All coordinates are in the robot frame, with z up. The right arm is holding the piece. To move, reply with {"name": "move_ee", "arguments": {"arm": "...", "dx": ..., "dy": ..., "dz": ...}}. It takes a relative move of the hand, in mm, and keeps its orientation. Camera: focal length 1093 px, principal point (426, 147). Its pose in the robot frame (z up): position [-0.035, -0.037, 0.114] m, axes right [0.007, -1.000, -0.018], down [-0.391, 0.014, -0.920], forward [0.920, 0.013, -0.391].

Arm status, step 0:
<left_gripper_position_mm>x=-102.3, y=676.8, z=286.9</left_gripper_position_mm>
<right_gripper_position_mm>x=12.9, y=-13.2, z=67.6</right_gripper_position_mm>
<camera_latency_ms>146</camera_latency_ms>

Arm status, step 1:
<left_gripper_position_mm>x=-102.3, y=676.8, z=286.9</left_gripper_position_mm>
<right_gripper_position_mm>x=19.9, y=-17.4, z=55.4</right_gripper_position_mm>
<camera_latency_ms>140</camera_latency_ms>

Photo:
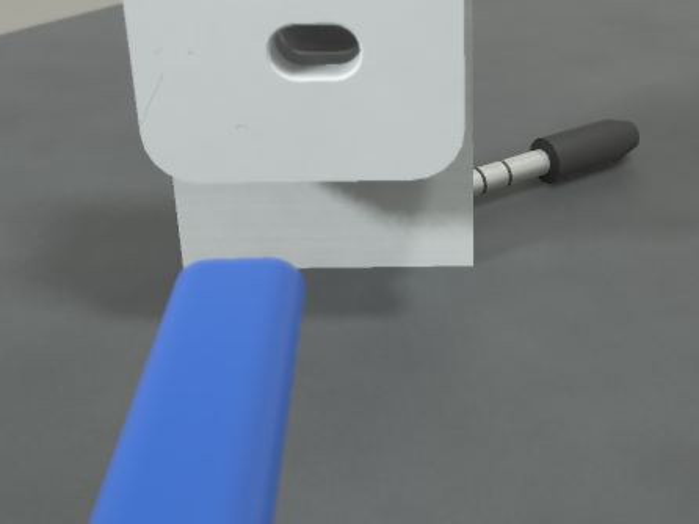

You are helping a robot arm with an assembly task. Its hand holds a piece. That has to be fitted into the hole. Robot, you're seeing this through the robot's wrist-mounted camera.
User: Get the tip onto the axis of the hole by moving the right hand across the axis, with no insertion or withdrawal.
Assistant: {"name": "move_ee", "arguments": {"arm": "right", "dx": 0.0, "dy": 0.0, "dz": 0.8}}

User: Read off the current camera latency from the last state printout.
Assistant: 140 ms
